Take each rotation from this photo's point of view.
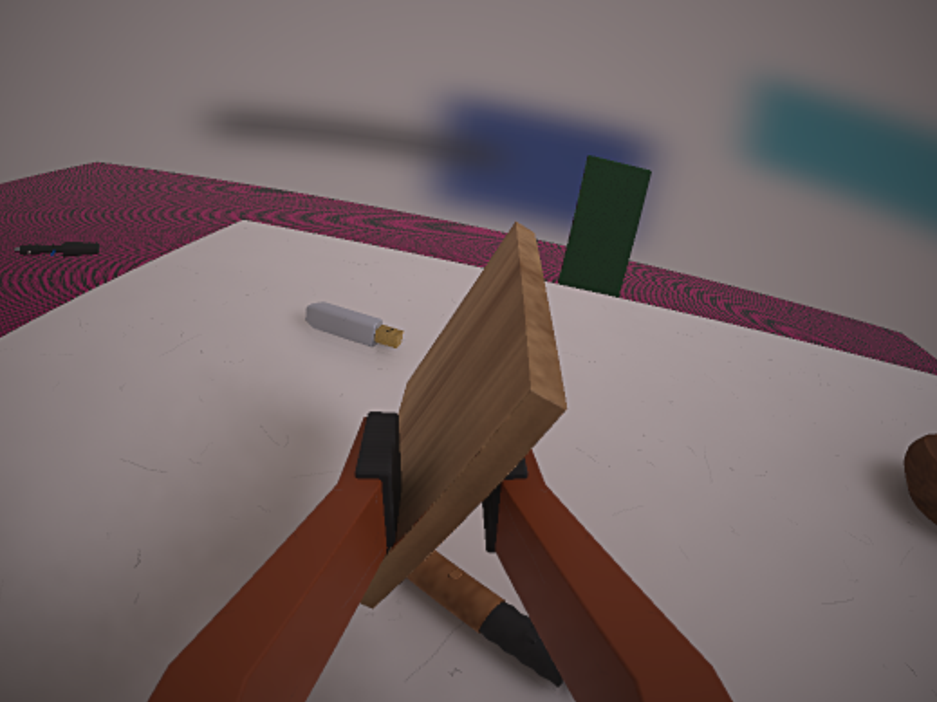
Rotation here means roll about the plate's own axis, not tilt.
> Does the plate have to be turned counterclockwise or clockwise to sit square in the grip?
counterclockwise
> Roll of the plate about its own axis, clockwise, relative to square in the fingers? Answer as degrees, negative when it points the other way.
30
